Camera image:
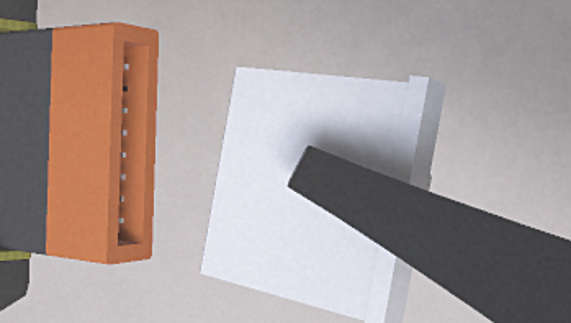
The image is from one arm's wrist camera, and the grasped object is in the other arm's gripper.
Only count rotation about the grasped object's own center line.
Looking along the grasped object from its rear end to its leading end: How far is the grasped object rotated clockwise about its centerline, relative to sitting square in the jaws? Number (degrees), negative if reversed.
-6.9

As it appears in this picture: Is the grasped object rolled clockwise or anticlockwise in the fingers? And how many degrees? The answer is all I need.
anticlockwise, 6.9°

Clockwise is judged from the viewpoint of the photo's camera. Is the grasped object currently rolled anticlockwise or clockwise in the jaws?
anticlockwise

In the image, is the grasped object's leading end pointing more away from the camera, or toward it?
away
